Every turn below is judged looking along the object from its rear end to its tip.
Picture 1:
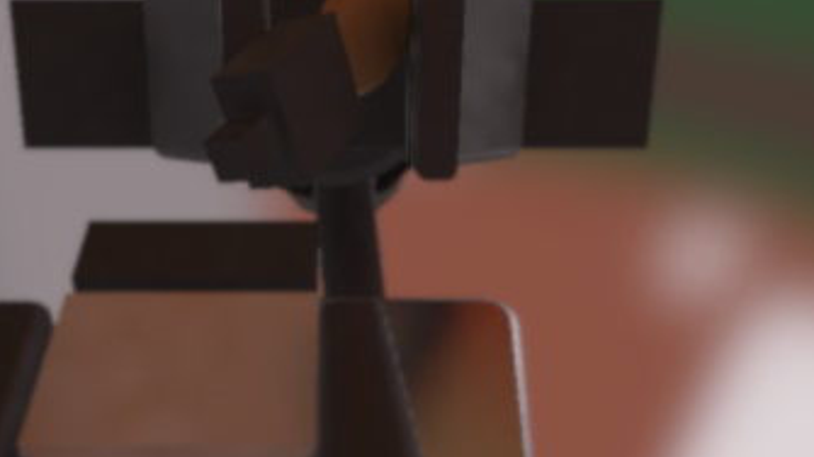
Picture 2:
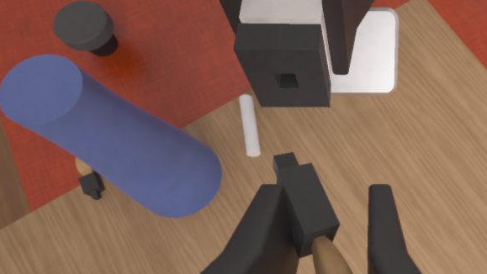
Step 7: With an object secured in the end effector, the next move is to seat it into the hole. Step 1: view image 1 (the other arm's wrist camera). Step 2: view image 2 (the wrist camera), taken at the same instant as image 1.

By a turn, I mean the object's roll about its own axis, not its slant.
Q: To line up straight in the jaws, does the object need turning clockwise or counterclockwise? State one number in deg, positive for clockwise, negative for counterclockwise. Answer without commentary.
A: -18.3
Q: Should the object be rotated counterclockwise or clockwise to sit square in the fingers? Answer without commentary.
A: Counterclockwise
